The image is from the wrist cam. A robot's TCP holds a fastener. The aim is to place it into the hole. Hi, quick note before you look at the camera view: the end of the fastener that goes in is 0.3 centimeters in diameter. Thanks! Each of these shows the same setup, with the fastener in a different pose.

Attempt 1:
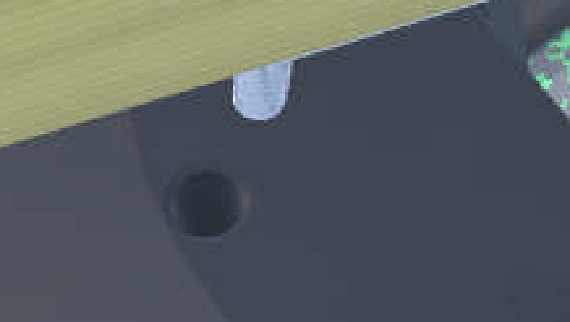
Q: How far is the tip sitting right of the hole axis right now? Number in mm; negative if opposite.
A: 3.5

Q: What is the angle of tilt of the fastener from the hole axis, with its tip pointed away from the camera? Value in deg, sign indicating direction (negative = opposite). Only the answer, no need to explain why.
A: 4

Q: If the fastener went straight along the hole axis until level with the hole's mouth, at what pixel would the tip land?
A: (262, 171)

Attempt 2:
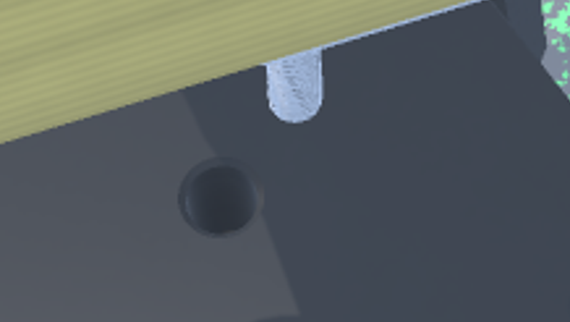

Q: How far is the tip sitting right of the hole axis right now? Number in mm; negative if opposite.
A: 4.8

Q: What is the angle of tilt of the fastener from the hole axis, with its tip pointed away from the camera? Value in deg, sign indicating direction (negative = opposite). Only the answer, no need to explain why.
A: -2

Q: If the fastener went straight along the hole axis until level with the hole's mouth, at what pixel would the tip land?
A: (297, 169)

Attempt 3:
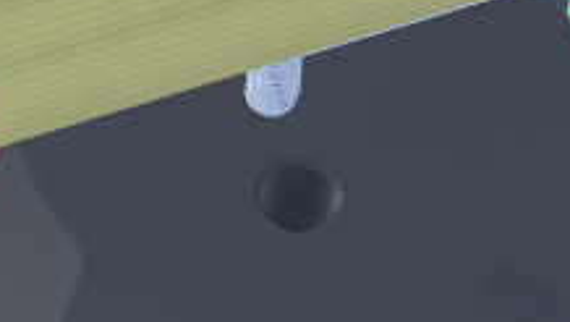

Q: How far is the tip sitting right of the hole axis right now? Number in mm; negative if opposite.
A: -2.6

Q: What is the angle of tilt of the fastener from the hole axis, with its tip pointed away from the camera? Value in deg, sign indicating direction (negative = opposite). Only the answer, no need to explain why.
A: 2

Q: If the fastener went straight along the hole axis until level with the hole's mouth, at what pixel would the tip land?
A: (260, 159)
